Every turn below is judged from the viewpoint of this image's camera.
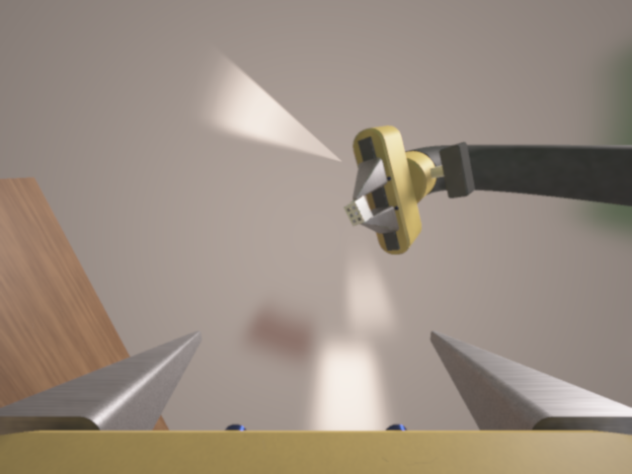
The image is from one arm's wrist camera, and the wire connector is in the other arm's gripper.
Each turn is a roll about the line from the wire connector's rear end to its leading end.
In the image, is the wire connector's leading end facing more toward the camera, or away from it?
Toward
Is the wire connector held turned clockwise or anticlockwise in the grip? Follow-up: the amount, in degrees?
Anticlockwise, 11°
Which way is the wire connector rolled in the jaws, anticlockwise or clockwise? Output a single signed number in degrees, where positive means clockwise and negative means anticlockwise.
-11
